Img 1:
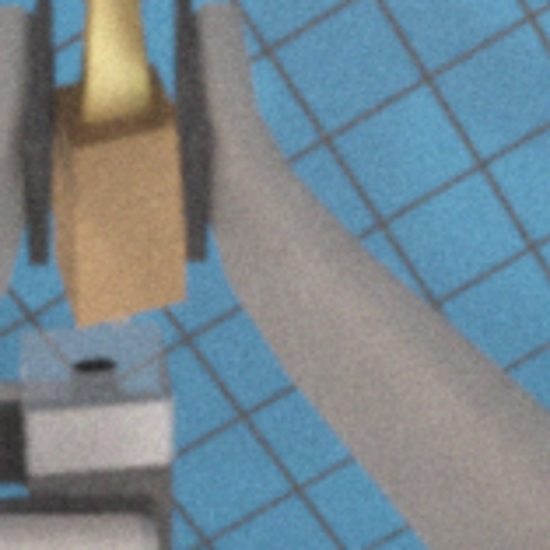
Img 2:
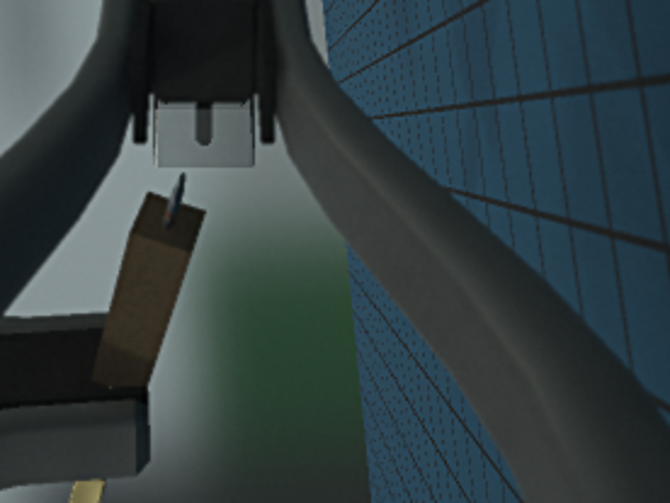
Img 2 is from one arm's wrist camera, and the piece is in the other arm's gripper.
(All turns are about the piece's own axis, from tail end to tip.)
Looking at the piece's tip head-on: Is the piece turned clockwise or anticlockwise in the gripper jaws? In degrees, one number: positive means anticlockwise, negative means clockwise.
-16
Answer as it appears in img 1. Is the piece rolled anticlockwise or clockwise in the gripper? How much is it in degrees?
16° anticlockwise
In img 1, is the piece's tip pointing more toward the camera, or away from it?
Away
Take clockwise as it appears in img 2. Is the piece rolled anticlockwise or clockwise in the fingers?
Clockwise
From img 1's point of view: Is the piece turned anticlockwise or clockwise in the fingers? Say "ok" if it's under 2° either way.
Anticlockwise
